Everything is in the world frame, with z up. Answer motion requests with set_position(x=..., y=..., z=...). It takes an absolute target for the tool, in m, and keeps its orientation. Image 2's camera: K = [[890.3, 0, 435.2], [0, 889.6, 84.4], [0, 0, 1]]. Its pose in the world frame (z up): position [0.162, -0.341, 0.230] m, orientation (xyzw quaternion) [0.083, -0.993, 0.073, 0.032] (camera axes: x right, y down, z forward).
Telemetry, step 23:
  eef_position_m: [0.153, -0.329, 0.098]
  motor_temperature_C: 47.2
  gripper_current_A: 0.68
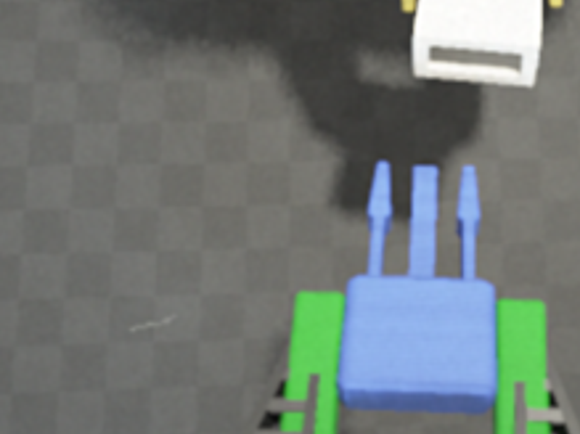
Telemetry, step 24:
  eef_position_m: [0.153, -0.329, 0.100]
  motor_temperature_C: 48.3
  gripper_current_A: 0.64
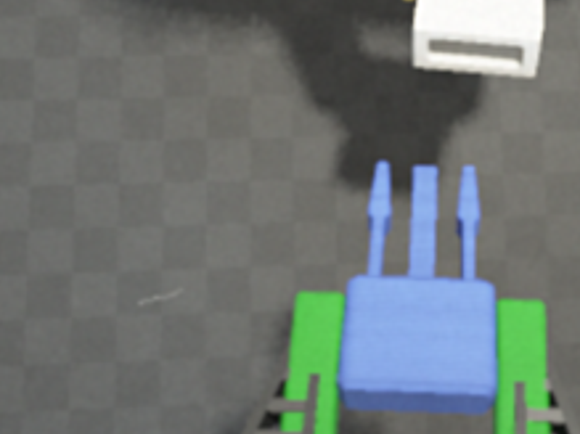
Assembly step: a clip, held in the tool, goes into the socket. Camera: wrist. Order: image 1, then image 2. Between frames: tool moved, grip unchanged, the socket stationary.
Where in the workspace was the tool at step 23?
[0.153, -0.329, 0.098]
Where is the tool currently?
[0.153, -0.329, 0.100]
